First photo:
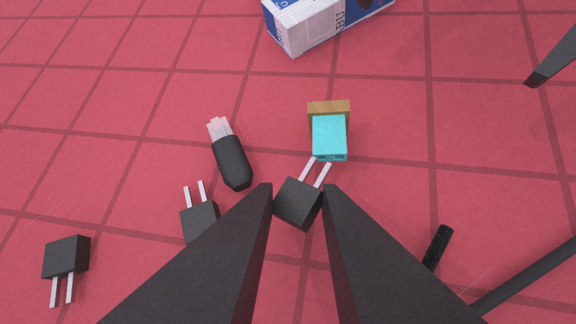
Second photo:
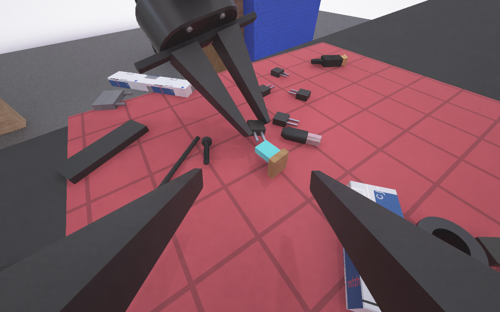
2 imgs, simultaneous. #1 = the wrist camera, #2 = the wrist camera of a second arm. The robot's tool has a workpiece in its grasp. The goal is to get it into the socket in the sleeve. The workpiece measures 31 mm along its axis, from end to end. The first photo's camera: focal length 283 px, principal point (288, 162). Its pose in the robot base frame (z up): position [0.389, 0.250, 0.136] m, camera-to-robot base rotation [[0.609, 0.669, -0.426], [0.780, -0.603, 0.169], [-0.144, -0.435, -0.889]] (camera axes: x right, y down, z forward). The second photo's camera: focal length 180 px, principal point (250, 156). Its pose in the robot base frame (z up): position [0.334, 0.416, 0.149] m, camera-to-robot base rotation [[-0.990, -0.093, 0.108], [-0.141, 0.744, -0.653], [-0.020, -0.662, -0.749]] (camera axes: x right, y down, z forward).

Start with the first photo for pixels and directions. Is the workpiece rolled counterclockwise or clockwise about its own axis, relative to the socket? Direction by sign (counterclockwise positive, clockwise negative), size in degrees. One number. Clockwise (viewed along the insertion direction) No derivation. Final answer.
+12
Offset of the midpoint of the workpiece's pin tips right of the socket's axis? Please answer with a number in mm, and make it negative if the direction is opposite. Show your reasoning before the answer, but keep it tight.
Tip at (322, 161), socket at (329, 157)
Gap along the axis ≈ 2.7 mm
Pushed straight in, it lands at (322, 155)
Its miss has a component of 7.6 px left
Scale that way ≈ 2.22 px/mm
Offset = 7.6 / 2.22 = 3.4 mm
So: -3.4
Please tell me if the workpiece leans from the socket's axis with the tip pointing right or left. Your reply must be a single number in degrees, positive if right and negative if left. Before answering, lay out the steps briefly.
Tip at (322, 161)
30 mm back along its center line: (288, 219)
If it were straight, that would be at (323, 228)
The difference has a component of 35.4 px left
At about 2.44 px/mm, that's 35.4 / 2.44 = 14.5 mm
Its rear end leans asin(14.5 / 30) = 29° that way, so its tip points right
So: +29
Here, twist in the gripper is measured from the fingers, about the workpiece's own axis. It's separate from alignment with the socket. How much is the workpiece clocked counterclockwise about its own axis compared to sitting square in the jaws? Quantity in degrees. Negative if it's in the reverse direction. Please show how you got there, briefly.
Across its tip, its midline runs from (312, 157) to (332, 164)
Square in the fingers, that would run from (312, 155) to (332, 166)
So it's rolled about 20° counterclockwise
So: +20
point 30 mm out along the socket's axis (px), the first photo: (331, 222)
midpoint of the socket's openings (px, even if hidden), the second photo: (260, 145)
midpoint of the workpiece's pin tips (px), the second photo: (261, 141)
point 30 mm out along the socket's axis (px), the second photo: (241, 131)
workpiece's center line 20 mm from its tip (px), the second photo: (256, 129)
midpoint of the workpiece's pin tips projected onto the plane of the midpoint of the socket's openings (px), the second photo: (262, 142)
